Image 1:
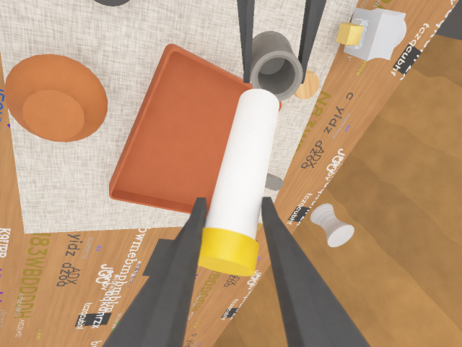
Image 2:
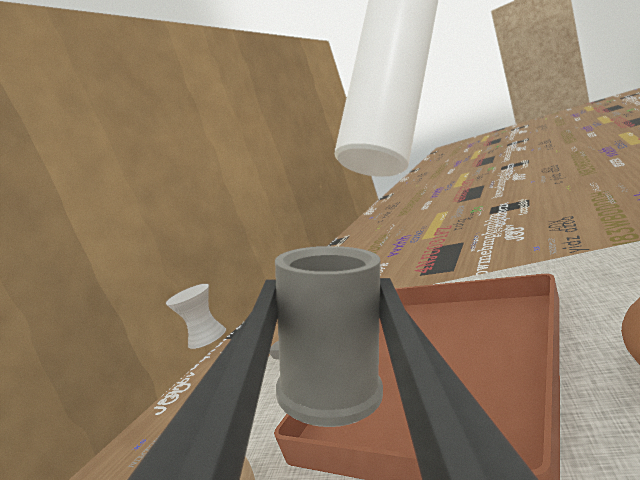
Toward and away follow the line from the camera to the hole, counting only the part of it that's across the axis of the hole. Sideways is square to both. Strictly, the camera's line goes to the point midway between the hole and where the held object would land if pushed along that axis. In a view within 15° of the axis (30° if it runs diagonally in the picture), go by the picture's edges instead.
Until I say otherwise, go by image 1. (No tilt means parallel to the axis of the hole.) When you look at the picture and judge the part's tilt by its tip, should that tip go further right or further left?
The tip should go further left.
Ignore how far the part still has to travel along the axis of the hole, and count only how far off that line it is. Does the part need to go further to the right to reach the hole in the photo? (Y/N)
Y
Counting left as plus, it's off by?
14.1 mm
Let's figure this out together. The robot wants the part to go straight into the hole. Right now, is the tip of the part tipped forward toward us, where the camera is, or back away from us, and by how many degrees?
Forward toward us, 18 degrees.
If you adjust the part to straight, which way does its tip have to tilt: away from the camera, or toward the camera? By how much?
Away from the camera, 18 degrees
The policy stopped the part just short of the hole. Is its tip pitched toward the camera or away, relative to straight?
Its tip is pitched toward the camera.
